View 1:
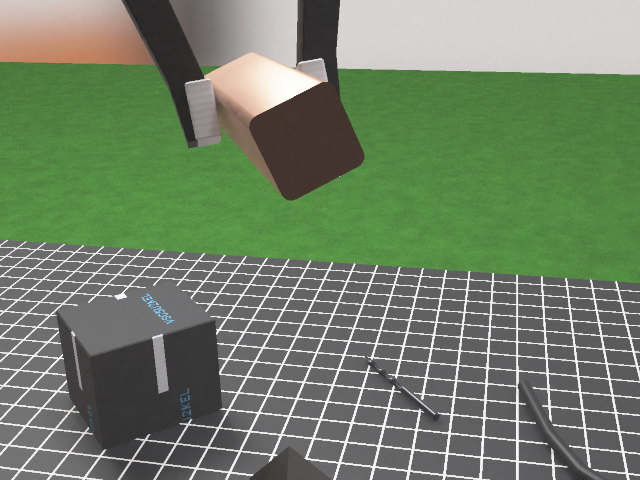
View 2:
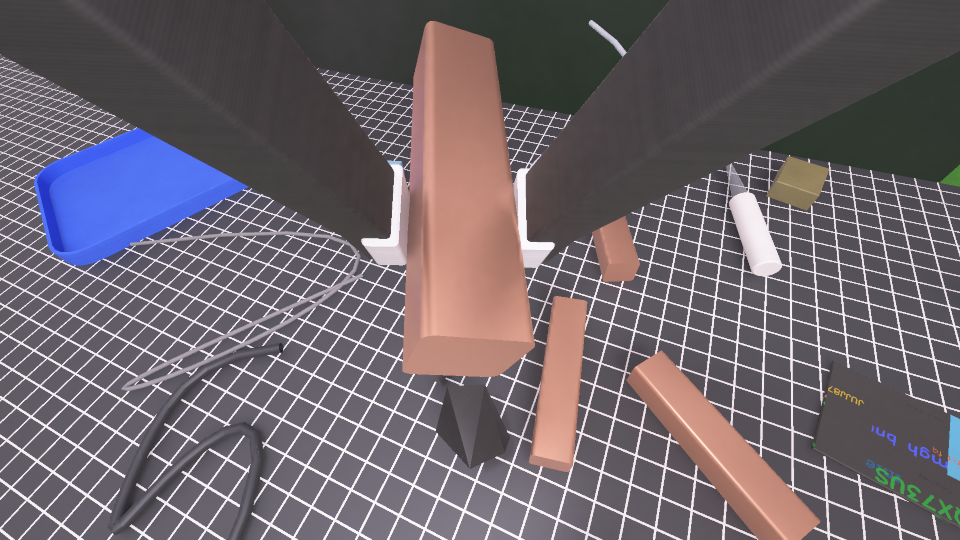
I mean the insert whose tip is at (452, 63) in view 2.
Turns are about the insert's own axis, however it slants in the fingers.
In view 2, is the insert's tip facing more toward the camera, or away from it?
away
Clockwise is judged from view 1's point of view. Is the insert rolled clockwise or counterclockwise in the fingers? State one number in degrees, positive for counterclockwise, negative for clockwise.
16
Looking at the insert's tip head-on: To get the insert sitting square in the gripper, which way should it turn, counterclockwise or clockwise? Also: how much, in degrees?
clockwise, 16°
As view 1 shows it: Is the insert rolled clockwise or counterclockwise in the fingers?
counterclockwise
